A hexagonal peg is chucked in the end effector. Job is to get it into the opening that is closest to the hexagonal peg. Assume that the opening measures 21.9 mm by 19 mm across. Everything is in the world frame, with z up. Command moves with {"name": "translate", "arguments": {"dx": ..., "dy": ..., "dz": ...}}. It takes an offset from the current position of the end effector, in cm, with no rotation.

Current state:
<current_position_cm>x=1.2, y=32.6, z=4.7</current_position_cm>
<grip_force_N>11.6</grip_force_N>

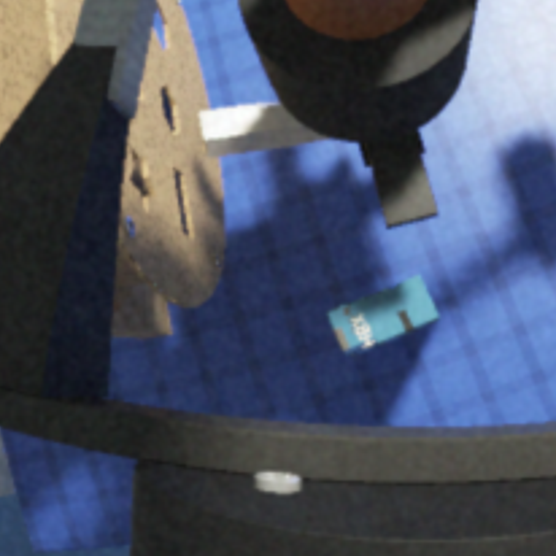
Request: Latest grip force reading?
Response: 11.6 N
